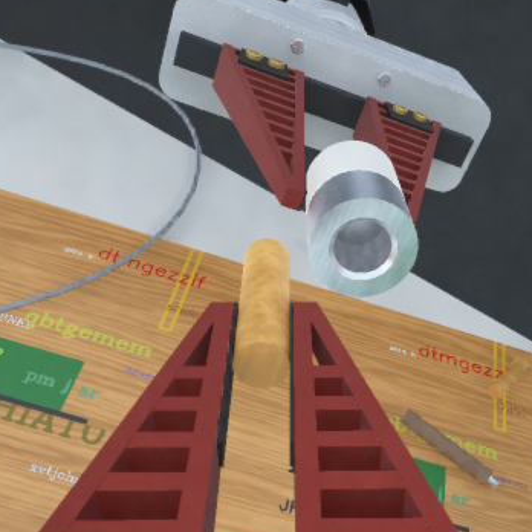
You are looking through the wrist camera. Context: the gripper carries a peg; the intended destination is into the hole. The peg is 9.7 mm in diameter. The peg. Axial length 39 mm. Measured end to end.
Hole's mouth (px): (363,249)
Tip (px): (267,258)
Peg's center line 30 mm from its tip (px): (262,336)
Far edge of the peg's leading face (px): (269,278)
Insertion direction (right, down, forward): [-0.02, -0.57, 0.82]
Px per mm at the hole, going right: 4.7
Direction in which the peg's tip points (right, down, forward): [-0.02, -0.57, 0.82]
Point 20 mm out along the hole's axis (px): (372,297)
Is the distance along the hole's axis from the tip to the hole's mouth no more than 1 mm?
Yes
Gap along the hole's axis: 0 mm
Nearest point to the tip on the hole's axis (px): (363,250)
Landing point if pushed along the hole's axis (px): (267,258)
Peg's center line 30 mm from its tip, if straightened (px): (262,336)
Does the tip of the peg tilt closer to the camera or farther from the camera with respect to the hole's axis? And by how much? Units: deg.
0 degrees
